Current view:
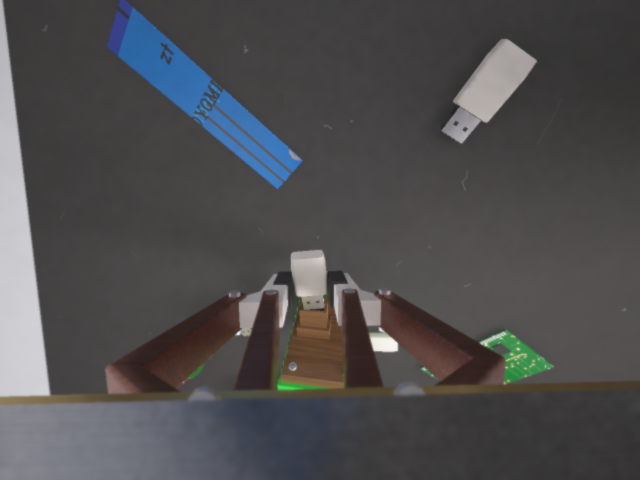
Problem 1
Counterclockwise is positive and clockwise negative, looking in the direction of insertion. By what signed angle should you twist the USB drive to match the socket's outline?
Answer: -9°
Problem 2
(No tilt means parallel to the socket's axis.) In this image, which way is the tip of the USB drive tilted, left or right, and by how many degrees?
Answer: Right, 4 degrees
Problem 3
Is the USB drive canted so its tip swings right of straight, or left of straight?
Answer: Right
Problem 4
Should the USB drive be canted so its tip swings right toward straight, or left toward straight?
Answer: Left
